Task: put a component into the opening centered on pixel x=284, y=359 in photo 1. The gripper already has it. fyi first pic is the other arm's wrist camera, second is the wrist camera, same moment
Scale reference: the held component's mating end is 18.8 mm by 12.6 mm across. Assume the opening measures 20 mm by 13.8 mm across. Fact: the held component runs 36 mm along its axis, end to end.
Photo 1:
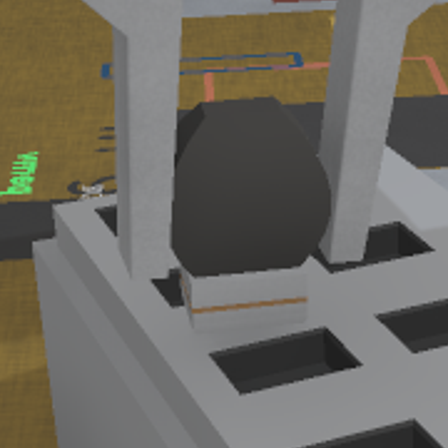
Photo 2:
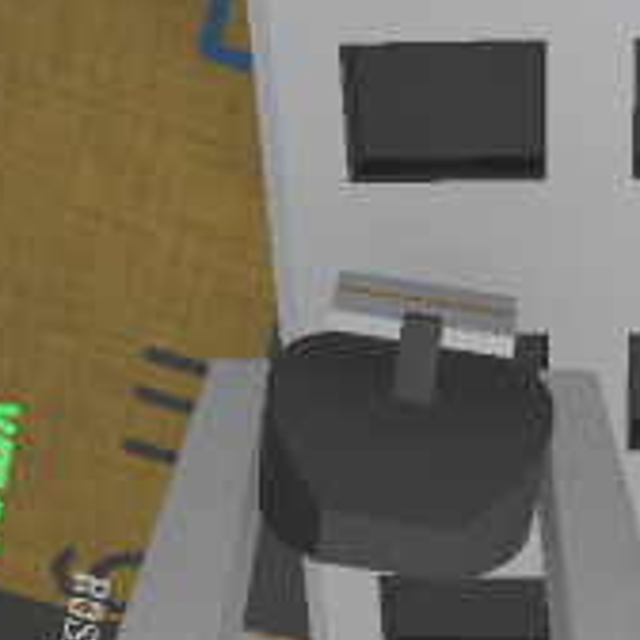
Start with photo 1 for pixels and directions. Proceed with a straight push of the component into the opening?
Not yet. Tilt the component's back end 2° left and 3° away from the camera, pivoting on its leading end. Turn it 11° counterclockwise, as seen from its back end. Move the component 0.65 cm right and 0.85 cm toward the camera. Then slide it straight in.
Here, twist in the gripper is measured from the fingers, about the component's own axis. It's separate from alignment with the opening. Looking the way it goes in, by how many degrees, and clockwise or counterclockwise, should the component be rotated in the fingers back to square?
It should be rotated 6° counterclockwise back to square.
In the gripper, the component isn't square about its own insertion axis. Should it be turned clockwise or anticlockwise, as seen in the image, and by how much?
anticlockwise, 6°
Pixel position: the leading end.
[243, 310]
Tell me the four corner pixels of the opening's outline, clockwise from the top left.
[212, 354], [323, 328], [358, 364], [242, 392]
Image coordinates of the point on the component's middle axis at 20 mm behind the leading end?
[241, 202]
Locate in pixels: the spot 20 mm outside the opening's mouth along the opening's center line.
[280, 248]
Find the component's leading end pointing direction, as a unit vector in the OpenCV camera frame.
[0.00, 0.84, 0.55]
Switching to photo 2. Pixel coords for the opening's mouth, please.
[455, 393]
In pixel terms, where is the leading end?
[421, 331]
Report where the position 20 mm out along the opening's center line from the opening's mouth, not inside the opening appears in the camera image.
[442, 487]
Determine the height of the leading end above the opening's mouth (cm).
0.49
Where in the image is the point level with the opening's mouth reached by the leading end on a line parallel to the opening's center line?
[425, 312]
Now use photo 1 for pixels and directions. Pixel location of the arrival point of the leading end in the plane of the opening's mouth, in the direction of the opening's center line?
[244, 336]
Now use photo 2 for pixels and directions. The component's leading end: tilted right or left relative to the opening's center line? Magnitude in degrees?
1° left
